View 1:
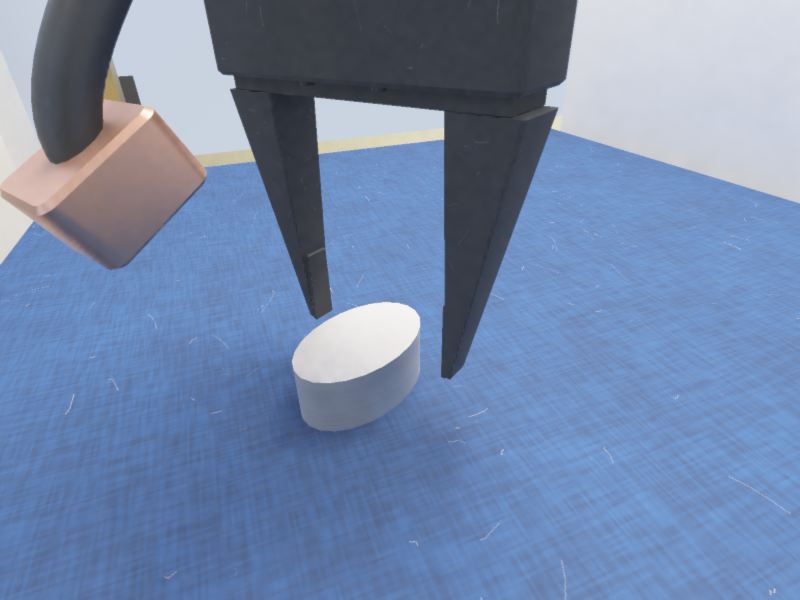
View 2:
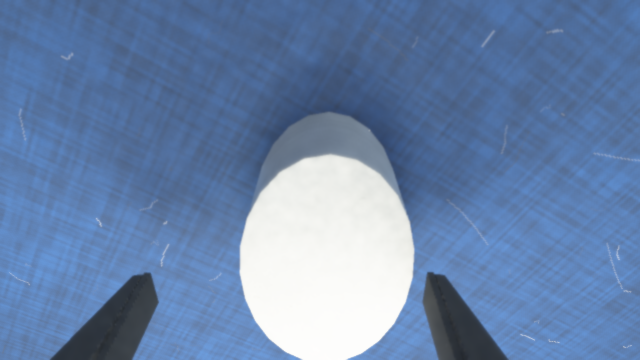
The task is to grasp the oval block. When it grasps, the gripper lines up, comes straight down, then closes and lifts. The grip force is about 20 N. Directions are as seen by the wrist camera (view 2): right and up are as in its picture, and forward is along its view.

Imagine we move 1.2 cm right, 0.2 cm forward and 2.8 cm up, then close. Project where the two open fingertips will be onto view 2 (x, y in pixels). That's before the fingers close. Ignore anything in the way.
[197, 192] and [461, 191]

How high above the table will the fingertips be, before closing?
1.5 cm

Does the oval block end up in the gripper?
Yes.

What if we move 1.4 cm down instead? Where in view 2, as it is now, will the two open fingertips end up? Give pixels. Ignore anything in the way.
[155, 334] and [424, 334]

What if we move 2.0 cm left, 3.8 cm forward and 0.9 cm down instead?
[142, 283] and [346, 283]

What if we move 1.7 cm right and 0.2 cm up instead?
[212, 280] and [481, 280]
